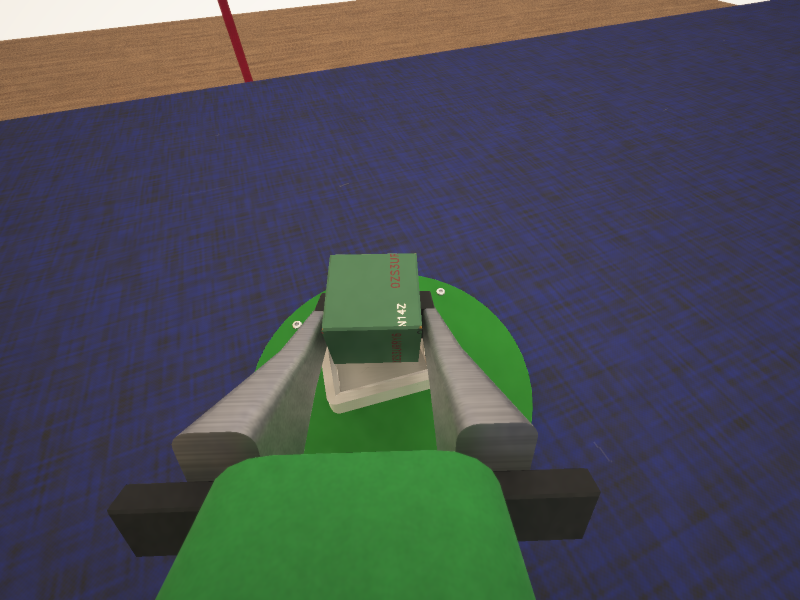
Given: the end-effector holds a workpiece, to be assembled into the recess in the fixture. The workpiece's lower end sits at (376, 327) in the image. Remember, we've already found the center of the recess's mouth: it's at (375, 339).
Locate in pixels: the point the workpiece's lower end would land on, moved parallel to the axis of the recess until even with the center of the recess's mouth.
(378, 339)
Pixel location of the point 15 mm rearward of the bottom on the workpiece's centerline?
(374, 308)
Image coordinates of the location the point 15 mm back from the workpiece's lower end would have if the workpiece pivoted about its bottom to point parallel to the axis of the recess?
(374, 306)
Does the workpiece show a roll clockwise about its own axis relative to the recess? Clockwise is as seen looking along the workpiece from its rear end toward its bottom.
Yes
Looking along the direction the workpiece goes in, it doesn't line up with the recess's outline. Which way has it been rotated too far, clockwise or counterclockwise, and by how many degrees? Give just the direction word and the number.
clockwise 14
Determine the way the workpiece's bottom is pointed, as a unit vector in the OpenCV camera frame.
[-0.01, 0.56, 0.83]
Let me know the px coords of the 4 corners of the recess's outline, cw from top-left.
(326, 315), (404, 297), (429, 366), (339, 390)
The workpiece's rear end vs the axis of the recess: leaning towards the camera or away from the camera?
Towards
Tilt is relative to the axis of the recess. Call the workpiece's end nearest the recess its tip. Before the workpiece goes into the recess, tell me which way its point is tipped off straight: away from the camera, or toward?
Away
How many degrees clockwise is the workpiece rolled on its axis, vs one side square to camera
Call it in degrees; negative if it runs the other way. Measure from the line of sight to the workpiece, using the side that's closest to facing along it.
+6
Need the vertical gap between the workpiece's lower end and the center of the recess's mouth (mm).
9.8
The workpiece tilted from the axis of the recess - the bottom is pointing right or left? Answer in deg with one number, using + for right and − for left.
-1
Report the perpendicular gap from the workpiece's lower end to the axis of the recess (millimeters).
1.4
